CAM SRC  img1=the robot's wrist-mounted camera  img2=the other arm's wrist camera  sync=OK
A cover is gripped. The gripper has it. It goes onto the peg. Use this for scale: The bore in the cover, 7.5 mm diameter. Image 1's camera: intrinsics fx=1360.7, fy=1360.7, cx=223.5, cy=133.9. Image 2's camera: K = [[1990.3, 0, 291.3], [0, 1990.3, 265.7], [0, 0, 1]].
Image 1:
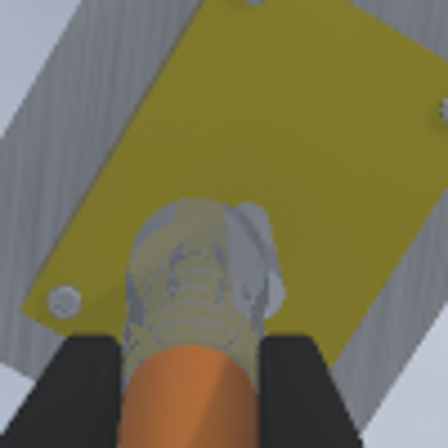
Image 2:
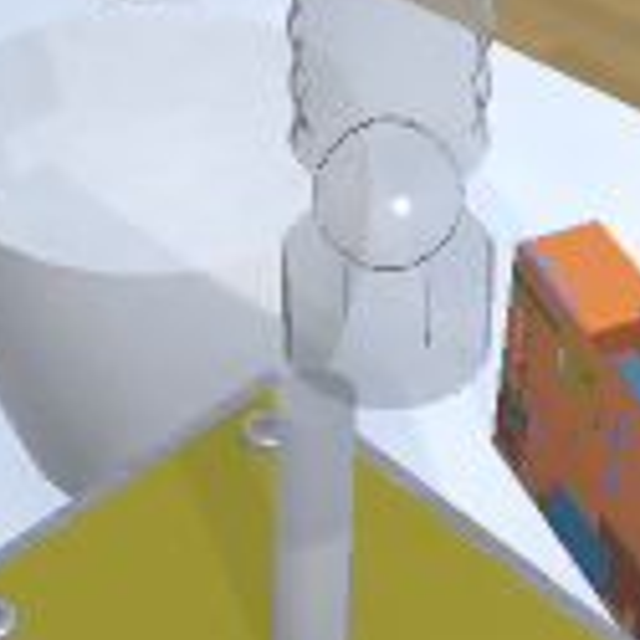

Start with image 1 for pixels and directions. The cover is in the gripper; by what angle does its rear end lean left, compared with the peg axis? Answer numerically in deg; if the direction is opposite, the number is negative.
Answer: 1
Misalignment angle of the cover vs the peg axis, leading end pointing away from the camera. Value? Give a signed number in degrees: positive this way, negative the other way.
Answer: -2
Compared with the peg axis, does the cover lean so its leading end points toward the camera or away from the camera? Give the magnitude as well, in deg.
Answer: 2° toward
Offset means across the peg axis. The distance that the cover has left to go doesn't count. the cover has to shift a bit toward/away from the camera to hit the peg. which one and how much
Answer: away, 5.0 mm
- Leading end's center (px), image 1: [198, 263]
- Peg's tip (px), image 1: [257, 293]
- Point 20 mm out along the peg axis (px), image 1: [265, 342]
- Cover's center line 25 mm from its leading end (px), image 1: [194, 330]
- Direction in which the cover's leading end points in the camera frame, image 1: [0.00, -0.22, 0.98]
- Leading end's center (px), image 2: [386, 340]
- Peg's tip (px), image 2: [316, 397]
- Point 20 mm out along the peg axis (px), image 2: [321, 220]
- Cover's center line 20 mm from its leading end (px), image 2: [388, 159]
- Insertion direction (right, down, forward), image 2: [-0.01, 0.74, 0.67]
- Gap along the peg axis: 0.6 mm
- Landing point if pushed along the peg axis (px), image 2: [386, 345]
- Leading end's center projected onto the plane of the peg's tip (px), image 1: [198, 262]
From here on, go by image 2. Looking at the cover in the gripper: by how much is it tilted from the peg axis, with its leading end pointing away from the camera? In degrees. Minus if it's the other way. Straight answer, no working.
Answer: -2
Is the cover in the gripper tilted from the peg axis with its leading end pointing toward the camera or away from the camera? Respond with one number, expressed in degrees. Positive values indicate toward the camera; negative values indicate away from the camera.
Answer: 2
